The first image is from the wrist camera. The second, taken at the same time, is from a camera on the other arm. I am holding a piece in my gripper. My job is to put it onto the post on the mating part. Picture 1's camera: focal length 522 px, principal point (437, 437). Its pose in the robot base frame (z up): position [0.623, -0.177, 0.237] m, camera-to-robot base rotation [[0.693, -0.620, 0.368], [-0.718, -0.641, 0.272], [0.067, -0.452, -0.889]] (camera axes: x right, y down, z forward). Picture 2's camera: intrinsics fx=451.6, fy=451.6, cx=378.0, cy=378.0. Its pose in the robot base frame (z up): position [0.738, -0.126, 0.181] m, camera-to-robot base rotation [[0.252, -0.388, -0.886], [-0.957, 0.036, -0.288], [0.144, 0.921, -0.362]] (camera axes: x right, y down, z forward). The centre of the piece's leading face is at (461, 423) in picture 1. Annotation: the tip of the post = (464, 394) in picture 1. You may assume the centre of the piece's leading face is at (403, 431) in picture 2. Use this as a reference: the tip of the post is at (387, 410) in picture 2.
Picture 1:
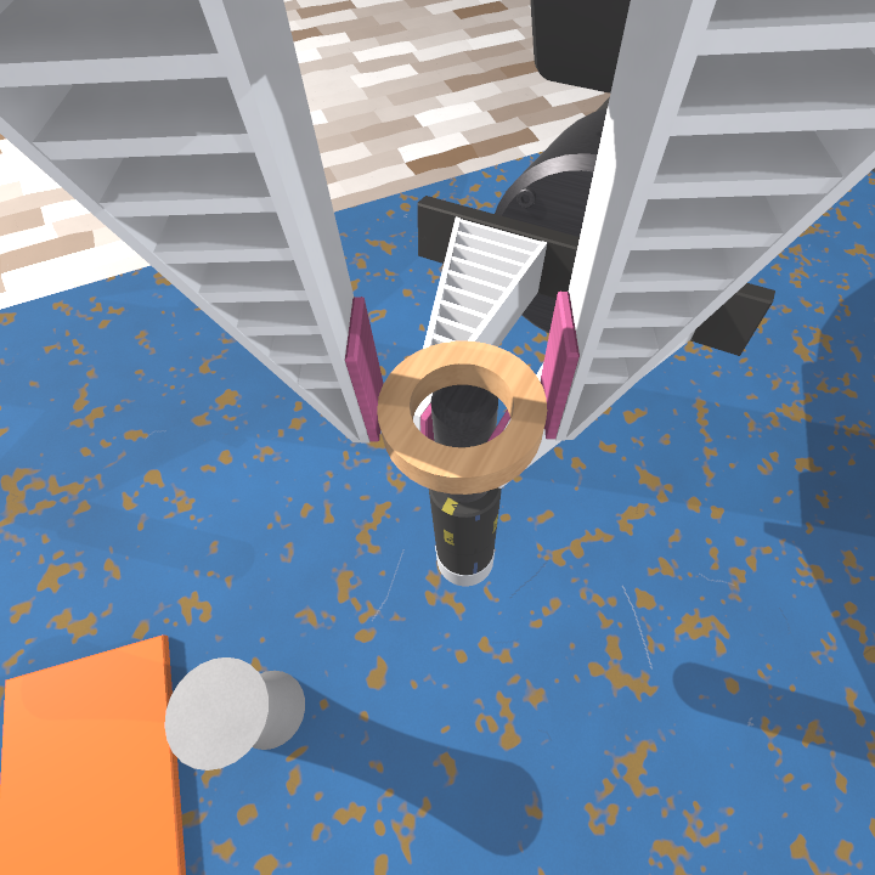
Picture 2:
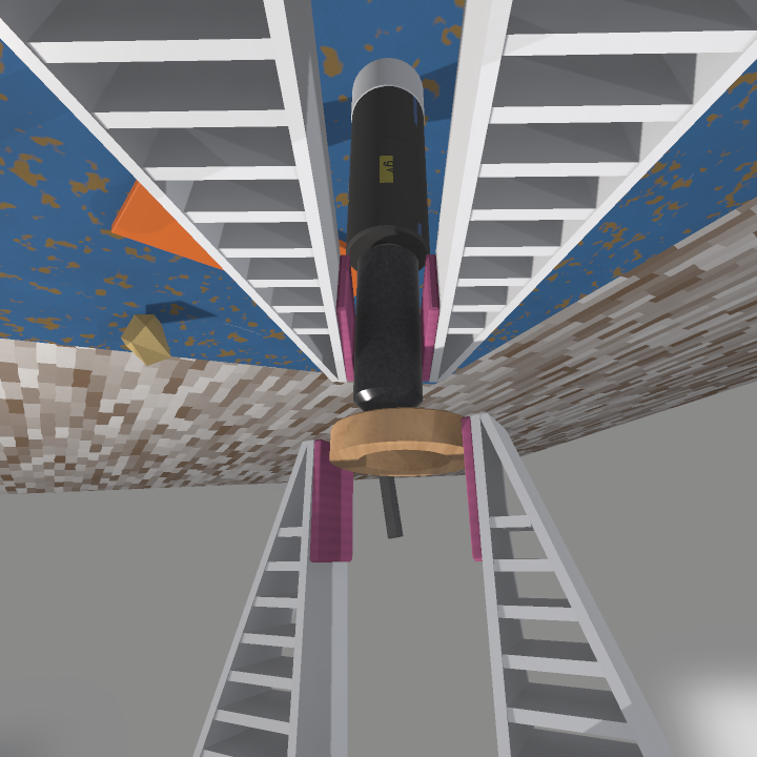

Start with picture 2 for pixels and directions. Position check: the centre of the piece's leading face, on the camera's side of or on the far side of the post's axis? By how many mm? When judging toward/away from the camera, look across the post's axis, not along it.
far side, 7.0 mm
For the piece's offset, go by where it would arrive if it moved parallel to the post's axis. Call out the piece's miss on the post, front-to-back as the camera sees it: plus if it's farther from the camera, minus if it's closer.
+7.0 mm
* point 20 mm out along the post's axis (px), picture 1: (464, 311)
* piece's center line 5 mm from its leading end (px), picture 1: (461, 405)
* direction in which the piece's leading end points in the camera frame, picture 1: [0.05, 0.54, 0.84]
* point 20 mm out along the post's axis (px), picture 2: (388, 530)
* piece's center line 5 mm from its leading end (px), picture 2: (404, 457)
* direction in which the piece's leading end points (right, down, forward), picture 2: [0.01, -0.92, 0.40]
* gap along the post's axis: 1.6 mm
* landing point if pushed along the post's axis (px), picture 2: (403, 423)
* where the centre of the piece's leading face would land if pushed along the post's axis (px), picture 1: (461, 428)
